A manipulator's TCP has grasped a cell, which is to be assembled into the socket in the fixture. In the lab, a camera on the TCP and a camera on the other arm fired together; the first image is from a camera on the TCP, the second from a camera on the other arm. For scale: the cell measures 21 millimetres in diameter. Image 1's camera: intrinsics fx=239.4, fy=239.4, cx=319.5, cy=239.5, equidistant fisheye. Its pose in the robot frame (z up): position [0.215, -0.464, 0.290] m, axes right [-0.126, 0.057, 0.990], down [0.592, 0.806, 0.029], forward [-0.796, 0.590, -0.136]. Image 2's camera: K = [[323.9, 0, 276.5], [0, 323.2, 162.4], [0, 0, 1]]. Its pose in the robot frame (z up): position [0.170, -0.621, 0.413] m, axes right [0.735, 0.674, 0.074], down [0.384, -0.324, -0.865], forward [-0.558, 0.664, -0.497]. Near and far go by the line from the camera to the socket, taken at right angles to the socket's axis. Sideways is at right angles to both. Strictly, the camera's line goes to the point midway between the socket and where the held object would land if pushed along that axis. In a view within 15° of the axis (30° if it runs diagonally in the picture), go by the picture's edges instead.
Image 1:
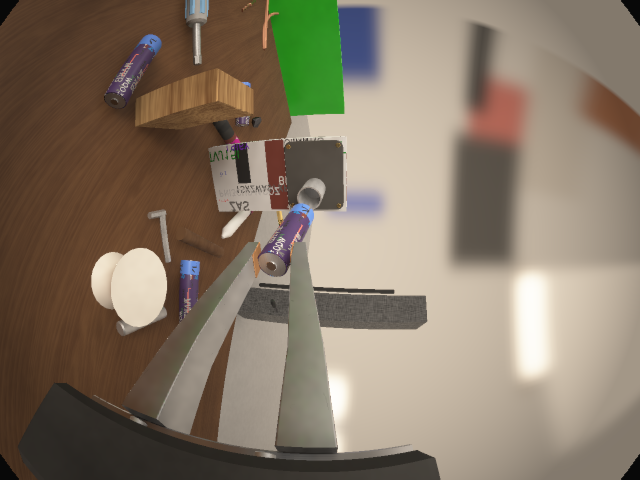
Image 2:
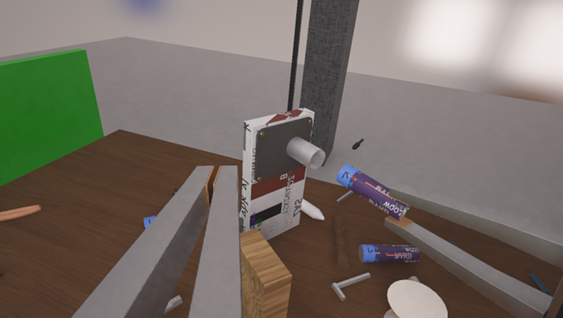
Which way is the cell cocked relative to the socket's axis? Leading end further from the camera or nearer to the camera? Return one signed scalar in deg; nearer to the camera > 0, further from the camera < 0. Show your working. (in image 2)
If it were straight, the cell would be seen about 60° from end-on
It's seen about 68° from end-on
Its rear end leans 68 - 60 = 8° further from the camera, so its leading end points nearer to the camera
So: 8

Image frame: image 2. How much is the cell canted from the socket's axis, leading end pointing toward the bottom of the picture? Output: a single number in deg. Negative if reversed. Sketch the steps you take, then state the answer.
Leading end at (342, 172)
50 mm back along its center line: (386, 199)
If it were straight, that would be at (384, 197)
The difference has a component of 1.1 px toward the bottom of the picture
At about 1.09 px/mm, that's 1.1 / 1.09 = 1.0 mm
Its rear end leans asin(1.0 / 50) = 1° that way, so its leading end points toward the top of the picture
So: -1

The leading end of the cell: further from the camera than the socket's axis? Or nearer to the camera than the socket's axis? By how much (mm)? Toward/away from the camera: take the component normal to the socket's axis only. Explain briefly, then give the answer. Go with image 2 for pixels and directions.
Image 2: leading end at (342, 172), socket at (317, 160)
Image 1: leading end at (302, 214), socket at (309, 198)
Let g be the gap along the axis, d the offset away from image 2's camera, and s the offset downward in image 2
s ≈ -2.0 mm
In image 2 it looks 28.6 mm out along the axis: 0.82 g + 0.57 d = 28.6
In image 1 it looks 14.7 mm out along the axis: 0.35 g + 0.93 d - 0.07 s = 14.7
Solving: g = 32.5 mm, d = 3.4 mm
So: 3.4 mm further
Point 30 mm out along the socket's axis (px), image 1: (303, 209)
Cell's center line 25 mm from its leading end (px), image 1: (293, 228)
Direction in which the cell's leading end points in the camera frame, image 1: [0.22, -0.55, 0.81]
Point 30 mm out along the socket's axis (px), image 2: (338, 172)
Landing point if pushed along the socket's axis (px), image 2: (319, 159)
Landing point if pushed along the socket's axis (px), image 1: (309, 202)

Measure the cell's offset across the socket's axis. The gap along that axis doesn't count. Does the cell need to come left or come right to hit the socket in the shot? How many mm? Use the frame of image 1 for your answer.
Left, 1.8 mm

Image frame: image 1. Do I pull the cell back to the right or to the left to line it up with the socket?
left
